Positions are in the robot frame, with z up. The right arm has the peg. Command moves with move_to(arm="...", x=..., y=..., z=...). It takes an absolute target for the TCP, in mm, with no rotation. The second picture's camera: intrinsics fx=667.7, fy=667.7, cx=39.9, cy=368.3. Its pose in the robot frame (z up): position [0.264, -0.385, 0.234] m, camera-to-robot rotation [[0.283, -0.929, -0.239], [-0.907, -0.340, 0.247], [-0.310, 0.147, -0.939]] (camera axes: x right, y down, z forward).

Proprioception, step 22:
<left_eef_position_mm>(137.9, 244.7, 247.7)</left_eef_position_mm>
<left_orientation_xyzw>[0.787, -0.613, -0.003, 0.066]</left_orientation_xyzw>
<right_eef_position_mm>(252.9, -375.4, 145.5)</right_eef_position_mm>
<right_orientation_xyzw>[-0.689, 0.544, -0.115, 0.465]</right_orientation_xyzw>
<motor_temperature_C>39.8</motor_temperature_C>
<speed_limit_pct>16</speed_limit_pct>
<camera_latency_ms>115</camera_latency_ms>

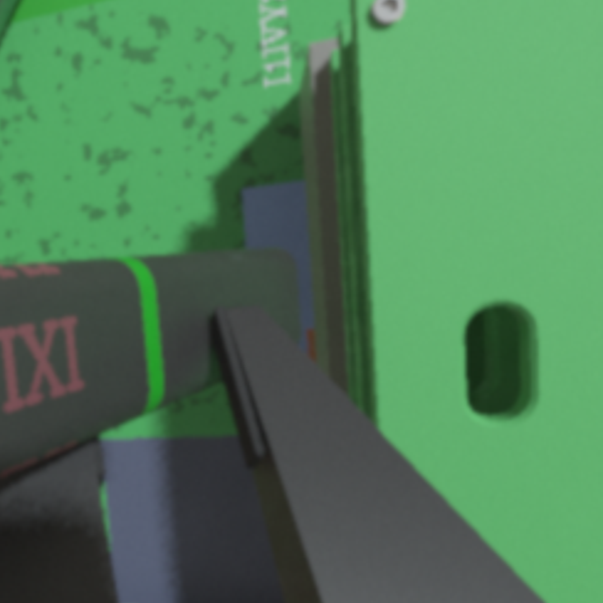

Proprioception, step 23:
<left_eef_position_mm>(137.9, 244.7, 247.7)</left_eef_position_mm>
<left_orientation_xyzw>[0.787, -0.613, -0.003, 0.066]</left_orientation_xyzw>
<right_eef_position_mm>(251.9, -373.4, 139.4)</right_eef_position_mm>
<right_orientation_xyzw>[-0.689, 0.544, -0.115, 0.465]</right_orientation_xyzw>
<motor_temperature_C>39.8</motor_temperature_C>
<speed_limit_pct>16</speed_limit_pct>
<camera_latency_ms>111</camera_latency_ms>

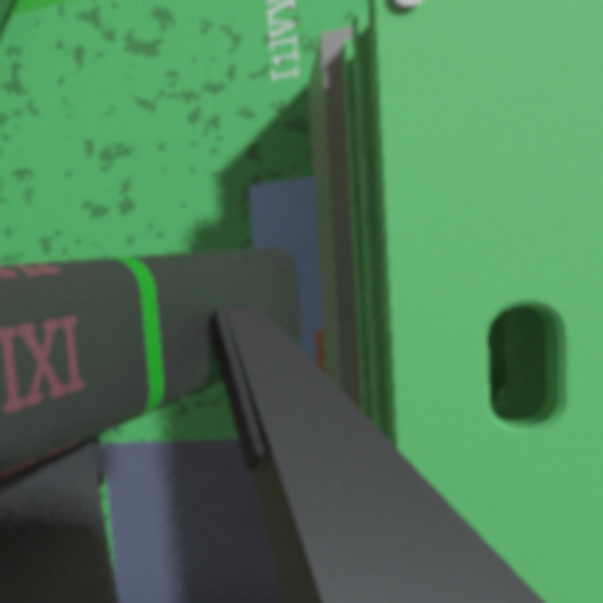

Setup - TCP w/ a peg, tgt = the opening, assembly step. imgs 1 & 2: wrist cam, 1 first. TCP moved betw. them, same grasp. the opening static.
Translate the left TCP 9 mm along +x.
move_to(arm="left", x=146.9, y=244.7, z=247.7)
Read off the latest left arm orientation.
[0.787, -0.613, -0.003, 0.066]
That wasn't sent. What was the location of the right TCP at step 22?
(252.9, -375.4, 145.5)
